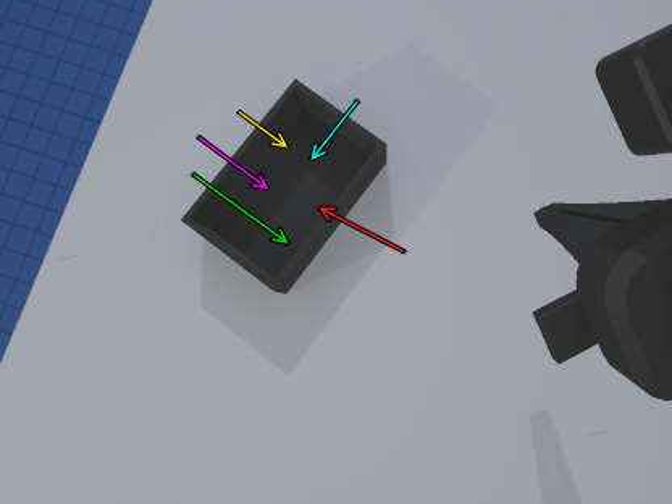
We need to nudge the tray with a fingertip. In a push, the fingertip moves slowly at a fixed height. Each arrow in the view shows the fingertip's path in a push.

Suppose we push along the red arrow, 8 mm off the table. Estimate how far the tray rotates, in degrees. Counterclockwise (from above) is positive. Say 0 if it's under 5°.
0
